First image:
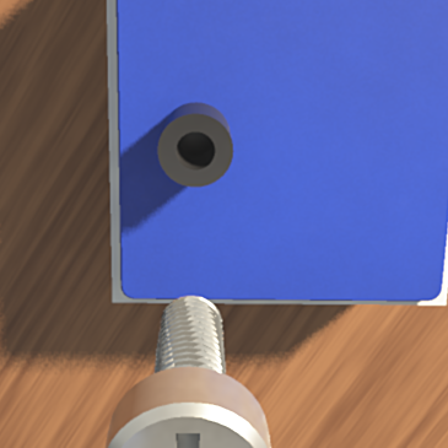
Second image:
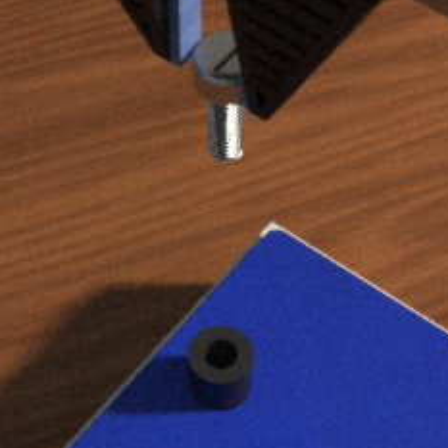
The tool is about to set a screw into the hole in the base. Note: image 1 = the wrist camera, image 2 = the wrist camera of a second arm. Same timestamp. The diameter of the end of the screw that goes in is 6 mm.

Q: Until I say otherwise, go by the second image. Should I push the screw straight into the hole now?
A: Yes. It's lined up and straight, so push it straight in.
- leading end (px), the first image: (190, 322)
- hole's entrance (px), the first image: (195, 150)
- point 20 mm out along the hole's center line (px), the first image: (194, 178)
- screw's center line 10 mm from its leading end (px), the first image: (189, 380)
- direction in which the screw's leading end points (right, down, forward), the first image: [-0.01, -0.23, 0.97]
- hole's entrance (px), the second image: (220, 354)
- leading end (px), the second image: (225, 148)
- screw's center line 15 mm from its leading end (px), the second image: (227, 88)
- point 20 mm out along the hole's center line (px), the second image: (222, 305)
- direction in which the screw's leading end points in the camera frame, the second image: [0.01, 0.48, 0.88]
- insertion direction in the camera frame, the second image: [0.01, 0.48, 0.88]
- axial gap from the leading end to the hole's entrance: 7.03 cm
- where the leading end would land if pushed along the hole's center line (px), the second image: (220, 354)
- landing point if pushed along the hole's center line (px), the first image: (195, 151)
